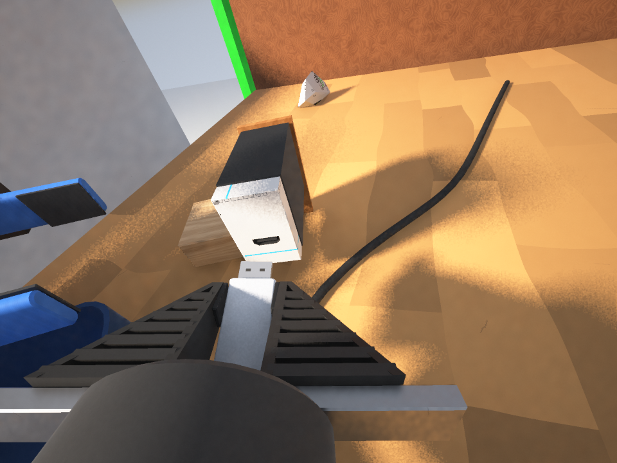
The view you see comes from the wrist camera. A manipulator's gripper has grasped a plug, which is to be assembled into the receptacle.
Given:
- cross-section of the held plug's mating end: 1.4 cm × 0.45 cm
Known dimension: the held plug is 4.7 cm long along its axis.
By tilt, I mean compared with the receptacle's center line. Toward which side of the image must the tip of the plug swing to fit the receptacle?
Right
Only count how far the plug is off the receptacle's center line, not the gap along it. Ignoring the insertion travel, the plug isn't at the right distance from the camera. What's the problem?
It's too close to the camera.
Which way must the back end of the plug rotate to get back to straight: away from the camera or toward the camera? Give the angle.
Toward the camera, 13°
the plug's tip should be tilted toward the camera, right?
no
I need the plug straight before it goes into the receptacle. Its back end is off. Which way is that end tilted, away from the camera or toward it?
Away from the camera.
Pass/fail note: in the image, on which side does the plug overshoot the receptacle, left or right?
Left
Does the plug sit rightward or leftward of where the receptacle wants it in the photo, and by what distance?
Leftward, 2.5 mm
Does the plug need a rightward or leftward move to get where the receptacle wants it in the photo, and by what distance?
Rightward, 2.5 mm
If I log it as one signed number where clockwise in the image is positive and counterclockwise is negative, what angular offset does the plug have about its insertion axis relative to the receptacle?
10°
